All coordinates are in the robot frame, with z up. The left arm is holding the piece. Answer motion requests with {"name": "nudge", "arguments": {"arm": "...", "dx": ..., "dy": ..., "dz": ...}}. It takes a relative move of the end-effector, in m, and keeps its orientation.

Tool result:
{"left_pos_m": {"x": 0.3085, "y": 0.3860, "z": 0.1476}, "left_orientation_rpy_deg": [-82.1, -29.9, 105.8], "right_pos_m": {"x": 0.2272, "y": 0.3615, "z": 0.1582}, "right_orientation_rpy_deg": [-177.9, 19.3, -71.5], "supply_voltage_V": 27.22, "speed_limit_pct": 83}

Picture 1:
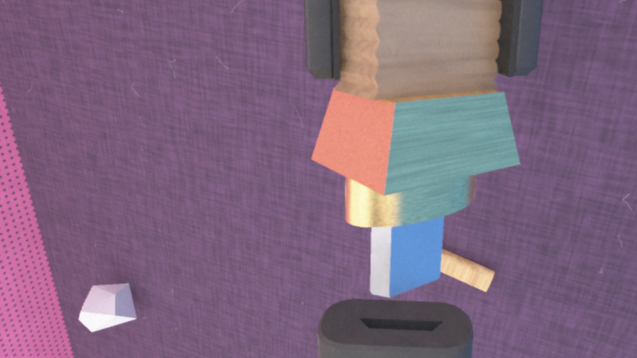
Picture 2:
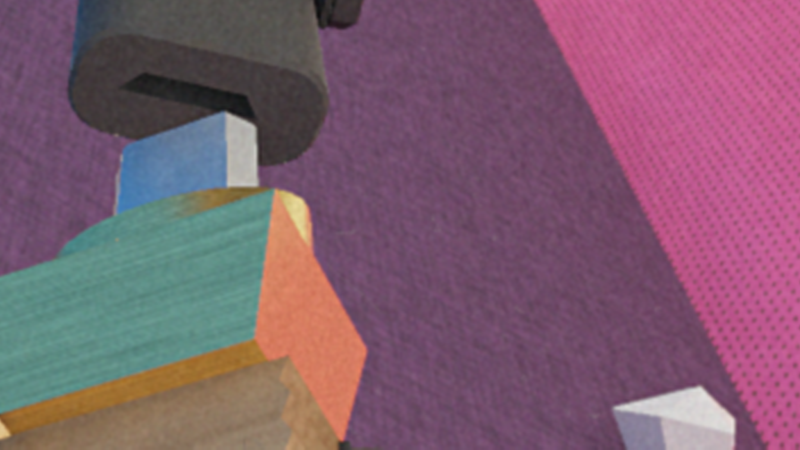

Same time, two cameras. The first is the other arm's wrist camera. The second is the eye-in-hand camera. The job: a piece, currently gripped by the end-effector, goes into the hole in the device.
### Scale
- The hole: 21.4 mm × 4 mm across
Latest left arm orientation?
[-82.1, -29.9, 105.8]
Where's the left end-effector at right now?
{"x": 0.3085, "y": 0.3860, "z": 0.1476}
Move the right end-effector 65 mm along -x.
{"name": "nudge", "arguments": {"arm": "right", "dx": -0.0650, "dy": 0.0000, "dz": 0.0000}}
